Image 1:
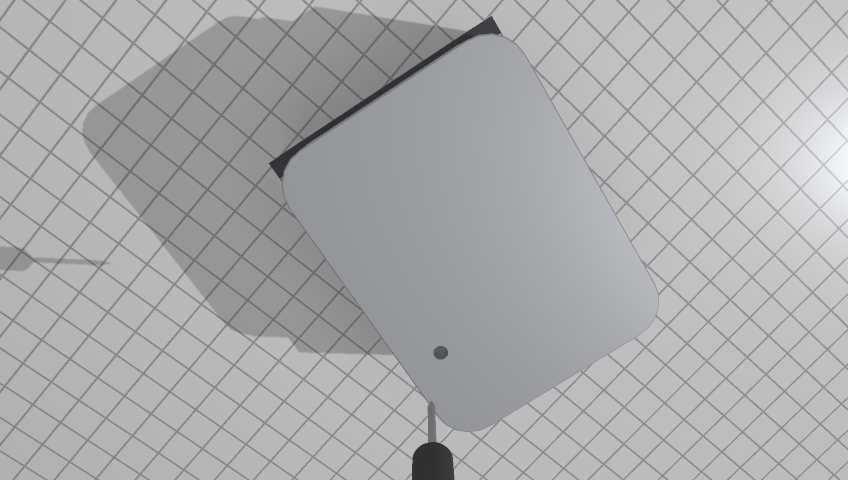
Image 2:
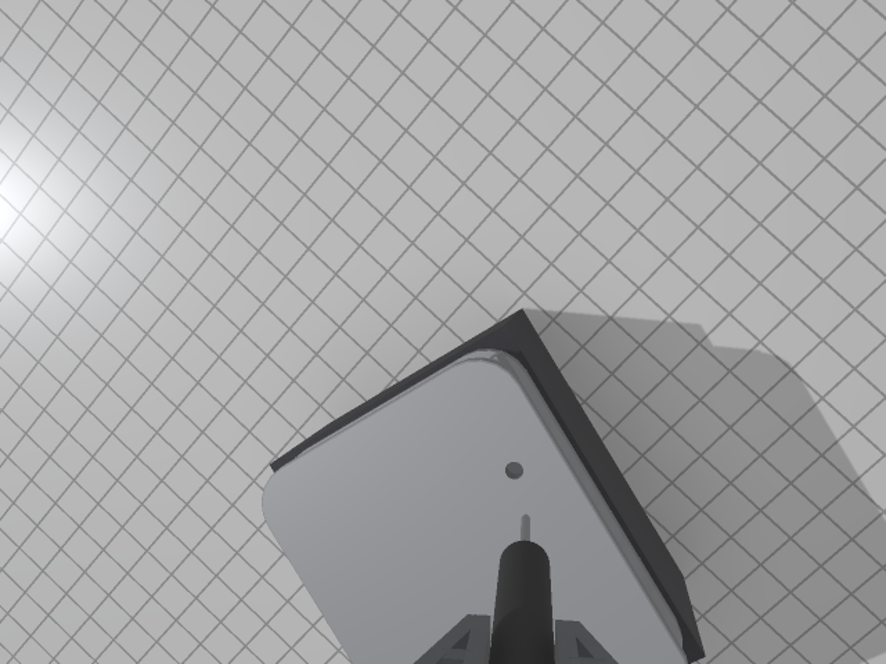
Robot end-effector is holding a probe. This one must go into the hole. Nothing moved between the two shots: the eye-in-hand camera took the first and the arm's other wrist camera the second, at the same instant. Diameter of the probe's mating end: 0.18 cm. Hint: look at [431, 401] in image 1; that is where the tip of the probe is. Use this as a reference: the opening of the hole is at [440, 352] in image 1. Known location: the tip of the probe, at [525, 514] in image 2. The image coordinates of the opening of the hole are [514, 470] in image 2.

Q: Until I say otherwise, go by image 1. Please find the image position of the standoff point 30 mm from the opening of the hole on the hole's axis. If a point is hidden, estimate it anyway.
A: [452, 402]
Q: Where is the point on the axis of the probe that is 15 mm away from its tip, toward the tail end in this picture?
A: [432, 434]
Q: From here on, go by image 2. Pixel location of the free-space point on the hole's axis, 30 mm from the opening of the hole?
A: [499, 514]
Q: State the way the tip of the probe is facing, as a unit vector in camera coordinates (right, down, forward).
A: [0.11, -0.12, 0.99]
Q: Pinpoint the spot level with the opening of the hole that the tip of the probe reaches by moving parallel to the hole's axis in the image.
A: [536, 472]
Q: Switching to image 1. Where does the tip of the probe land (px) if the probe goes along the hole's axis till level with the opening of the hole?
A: [422, 353]
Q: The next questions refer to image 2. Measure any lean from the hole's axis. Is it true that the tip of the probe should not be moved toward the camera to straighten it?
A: No
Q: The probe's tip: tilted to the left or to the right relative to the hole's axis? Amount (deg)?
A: 4° left
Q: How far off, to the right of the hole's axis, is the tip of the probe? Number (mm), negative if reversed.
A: +5
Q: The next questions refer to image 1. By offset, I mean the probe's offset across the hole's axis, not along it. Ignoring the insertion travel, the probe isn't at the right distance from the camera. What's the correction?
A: Move it farther from the camera.
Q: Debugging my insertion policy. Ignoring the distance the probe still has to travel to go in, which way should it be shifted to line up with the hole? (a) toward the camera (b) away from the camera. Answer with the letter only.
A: b
